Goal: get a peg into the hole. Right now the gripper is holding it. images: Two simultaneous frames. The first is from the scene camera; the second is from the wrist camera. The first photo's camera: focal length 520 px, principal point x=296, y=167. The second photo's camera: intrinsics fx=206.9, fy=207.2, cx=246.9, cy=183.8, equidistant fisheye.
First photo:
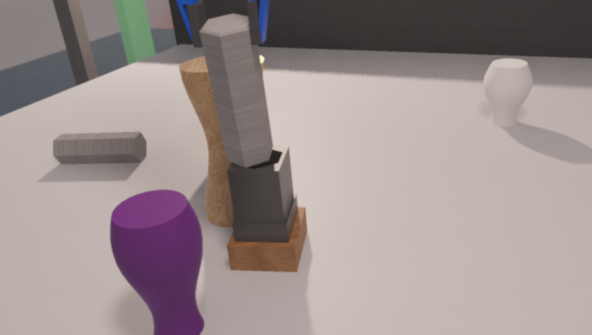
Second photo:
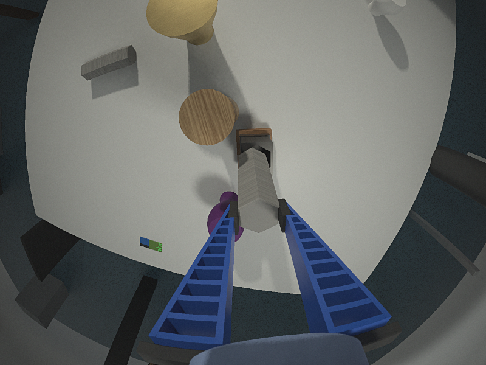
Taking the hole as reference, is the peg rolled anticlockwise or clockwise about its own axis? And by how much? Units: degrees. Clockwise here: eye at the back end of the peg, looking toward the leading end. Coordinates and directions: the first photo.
0 degrees
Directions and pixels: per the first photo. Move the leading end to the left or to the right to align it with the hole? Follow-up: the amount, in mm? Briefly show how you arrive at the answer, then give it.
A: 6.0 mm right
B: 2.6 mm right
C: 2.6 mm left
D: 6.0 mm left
Leading end at x=250, y=154, hole at x=259, y=157
Gap along the axis ≈ 3.0 mm
Pushed straight in, it lands at x=251, y=158
Its miss has a component of 8.0 px to the left
Scale that way ≈ 1.34 px/mm
Offset = 8.0 / 1.34 = 6.0 mm
=> A
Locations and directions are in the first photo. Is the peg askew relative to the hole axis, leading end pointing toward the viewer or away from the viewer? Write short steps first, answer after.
If it were straight, the peg would be seen about 66° from end-on
It's seen about 56° from end-on
Its back end leans 66 - 56 = 10° toward the viewer, so its leading end points away from the viewer
=> Away
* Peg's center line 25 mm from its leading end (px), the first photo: x=245, y=125
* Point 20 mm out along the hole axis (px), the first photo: x=255, y=133
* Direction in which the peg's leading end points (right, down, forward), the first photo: [0.10, 0.80, 0.59]
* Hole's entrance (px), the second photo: x=257, y=160
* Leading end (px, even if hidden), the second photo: x=252, y=161
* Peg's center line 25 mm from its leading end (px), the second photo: x=253, y=171
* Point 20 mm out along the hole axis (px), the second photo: x=258, y=164
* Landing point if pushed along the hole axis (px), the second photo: x=252, y=160
